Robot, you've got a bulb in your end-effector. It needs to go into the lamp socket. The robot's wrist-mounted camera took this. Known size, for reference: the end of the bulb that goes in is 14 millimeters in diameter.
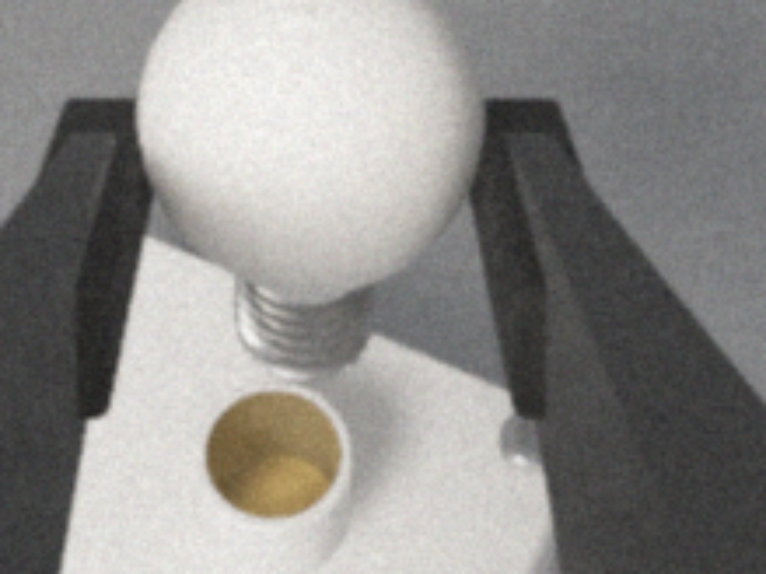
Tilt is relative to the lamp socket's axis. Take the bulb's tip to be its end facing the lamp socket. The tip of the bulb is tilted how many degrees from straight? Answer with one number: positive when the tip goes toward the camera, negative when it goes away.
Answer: +2°
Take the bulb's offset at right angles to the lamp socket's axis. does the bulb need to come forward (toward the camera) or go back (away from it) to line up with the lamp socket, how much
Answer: forward, 2.1 mm
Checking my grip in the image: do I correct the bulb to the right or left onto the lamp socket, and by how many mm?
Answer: Left, 3.2 mm
